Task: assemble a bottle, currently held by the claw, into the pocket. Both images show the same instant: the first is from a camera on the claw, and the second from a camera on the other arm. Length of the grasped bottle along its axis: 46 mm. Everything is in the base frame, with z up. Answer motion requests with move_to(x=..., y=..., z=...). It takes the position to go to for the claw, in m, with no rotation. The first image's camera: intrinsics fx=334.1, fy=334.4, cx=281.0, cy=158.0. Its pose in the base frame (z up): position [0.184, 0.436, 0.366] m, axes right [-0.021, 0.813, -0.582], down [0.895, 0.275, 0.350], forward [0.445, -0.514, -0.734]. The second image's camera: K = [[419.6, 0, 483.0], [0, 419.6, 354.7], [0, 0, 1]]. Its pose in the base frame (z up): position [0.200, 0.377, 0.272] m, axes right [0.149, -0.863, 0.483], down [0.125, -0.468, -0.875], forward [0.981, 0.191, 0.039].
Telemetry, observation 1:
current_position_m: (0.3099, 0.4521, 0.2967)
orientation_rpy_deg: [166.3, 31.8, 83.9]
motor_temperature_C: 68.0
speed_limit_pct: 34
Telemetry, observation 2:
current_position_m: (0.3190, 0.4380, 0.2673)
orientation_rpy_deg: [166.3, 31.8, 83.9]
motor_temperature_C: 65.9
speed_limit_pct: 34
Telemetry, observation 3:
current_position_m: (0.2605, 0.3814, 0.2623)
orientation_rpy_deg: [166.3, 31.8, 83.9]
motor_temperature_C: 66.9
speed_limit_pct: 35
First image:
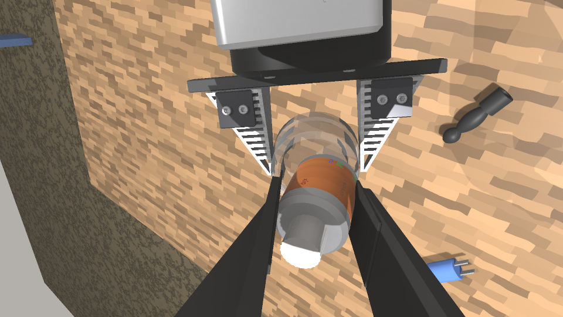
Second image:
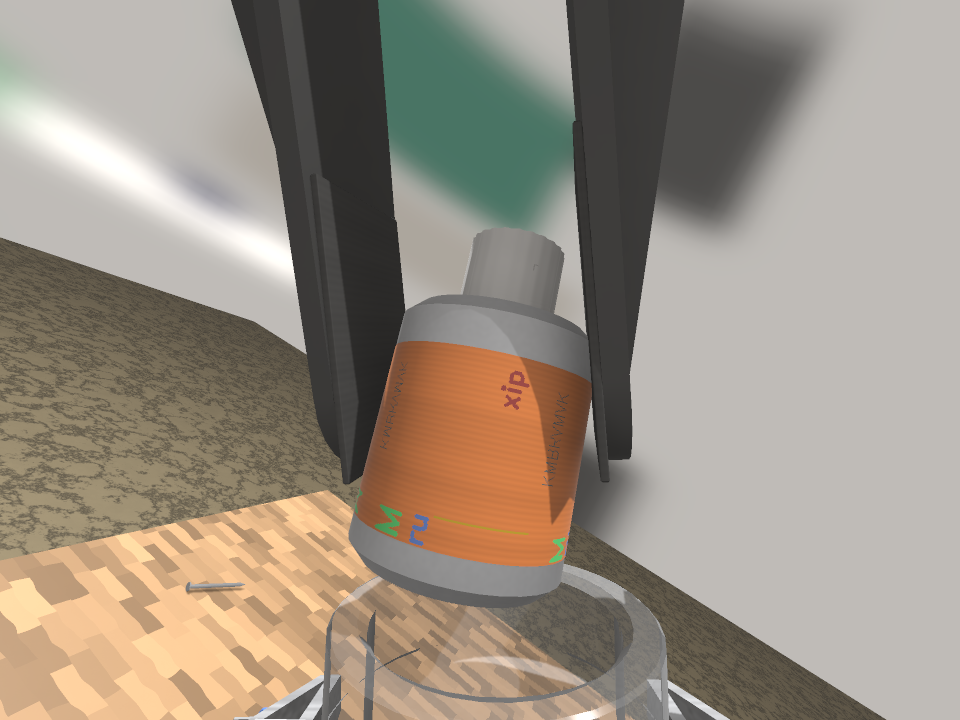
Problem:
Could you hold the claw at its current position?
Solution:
move_to(x=0.2605, y=0.3814, z=0.2623)

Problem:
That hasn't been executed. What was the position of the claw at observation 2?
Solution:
(0.3190, 0.4380, 0.2673)
